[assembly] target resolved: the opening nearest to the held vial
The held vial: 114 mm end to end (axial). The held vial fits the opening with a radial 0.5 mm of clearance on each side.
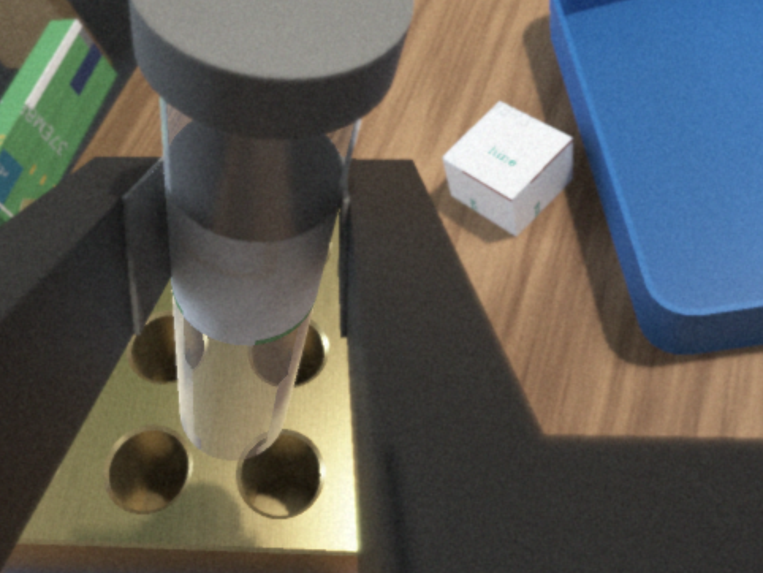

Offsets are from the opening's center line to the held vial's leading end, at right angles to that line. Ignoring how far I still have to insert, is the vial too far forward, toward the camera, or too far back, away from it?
It's too far forward.
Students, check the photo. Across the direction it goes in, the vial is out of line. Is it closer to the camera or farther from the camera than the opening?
Closer
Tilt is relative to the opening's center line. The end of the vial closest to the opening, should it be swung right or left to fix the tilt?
It should be swung right.
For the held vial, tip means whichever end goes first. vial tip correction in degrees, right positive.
8
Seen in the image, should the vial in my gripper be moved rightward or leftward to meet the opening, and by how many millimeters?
Rightward, 8.3 mm
